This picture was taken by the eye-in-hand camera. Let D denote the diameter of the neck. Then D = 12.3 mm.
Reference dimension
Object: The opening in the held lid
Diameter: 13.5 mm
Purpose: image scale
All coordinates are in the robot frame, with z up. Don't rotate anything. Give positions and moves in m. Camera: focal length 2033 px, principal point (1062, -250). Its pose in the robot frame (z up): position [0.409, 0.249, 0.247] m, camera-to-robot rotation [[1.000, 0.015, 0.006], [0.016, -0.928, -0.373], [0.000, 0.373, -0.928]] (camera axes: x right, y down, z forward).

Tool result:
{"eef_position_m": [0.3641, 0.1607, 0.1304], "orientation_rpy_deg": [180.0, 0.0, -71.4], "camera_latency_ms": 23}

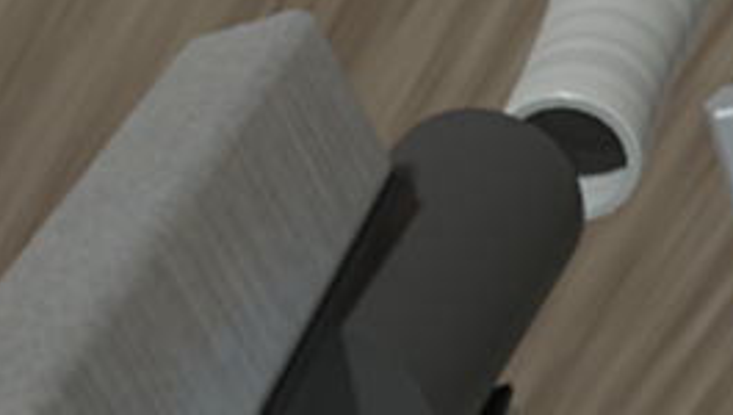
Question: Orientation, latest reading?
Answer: [180.0, 0.0, -71.4]

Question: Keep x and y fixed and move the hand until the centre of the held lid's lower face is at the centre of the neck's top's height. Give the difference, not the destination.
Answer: [0.0000, 0.0000, -0.0090]
